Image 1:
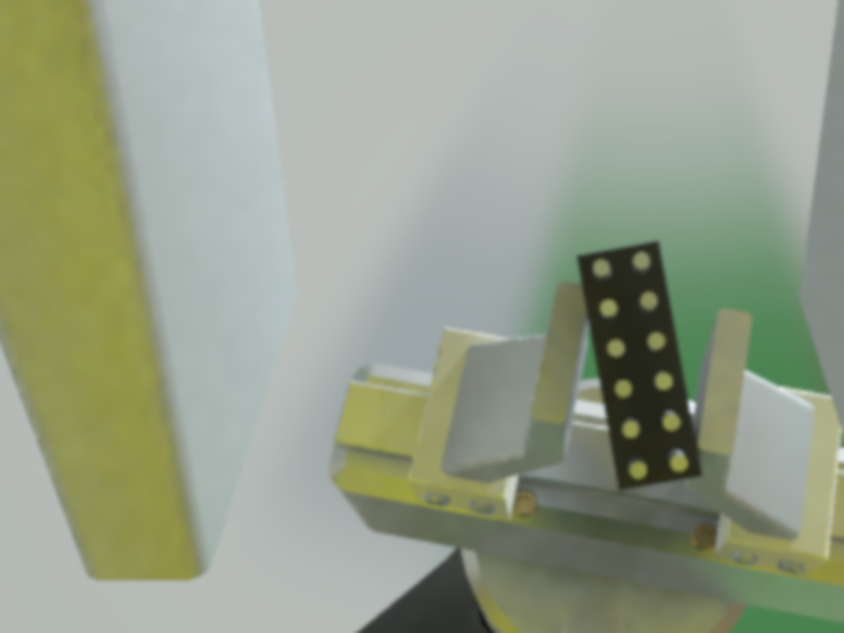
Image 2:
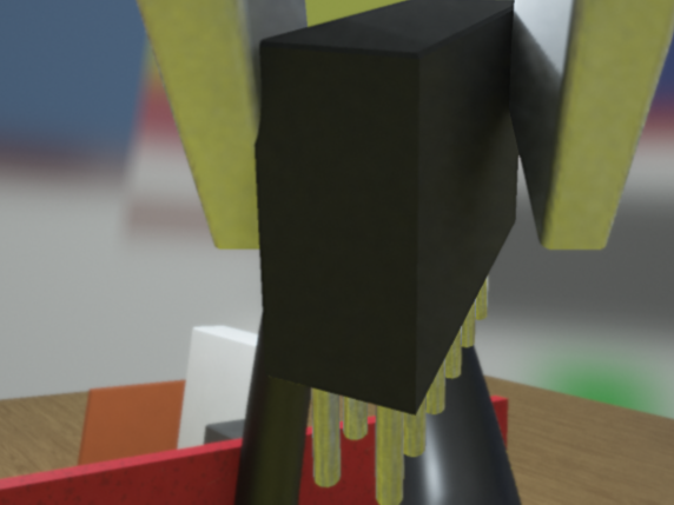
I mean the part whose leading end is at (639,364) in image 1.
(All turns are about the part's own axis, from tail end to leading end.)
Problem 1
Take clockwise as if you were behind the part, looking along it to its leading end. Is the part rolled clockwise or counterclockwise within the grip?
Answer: Clockwise

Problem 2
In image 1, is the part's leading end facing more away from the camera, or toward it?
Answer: Toward

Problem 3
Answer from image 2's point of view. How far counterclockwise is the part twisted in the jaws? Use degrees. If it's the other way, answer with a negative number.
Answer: -20
